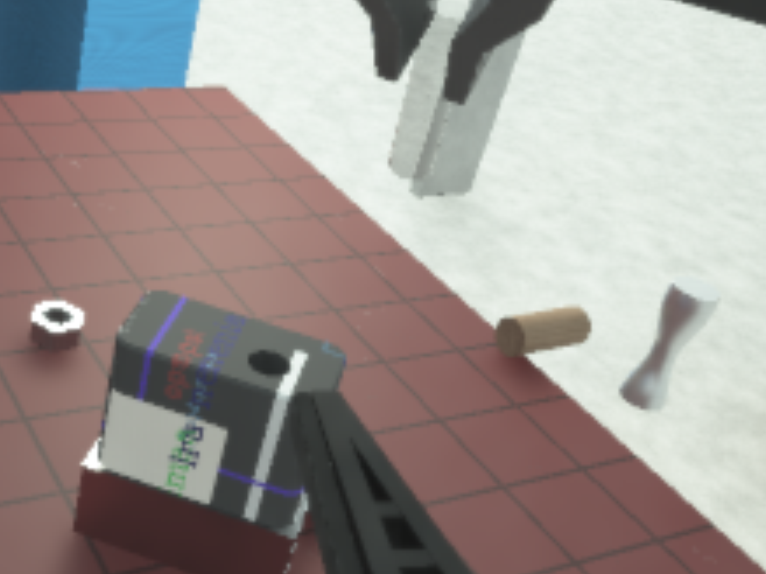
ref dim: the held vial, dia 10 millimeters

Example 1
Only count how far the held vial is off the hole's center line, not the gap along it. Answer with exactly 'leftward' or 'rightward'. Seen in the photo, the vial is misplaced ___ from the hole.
rightward
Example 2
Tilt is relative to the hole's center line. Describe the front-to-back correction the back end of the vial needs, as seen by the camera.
Leaning away from the camera
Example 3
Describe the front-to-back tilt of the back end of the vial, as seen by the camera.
Leaning toward the camera
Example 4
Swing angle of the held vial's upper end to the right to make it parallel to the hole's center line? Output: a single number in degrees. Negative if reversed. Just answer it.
2.3
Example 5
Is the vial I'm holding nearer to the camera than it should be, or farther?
It's nearer than it should be.
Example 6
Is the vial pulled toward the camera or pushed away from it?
pulled
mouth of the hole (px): (269, 363)
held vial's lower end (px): (409, 169)
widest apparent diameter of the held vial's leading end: 40 px
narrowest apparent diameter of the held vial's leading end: 20 px
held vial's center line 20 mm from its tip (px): (430, 90)
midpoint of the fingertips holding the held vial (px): (439, 53)
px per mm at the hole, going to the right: 3.5
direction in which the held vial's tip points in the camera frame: [-0.08, 0.75, 0.65]
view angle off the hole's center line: 56.1°
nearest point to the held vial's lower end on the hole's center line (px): (335, 112)
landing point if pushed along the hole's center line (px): (327, 430)
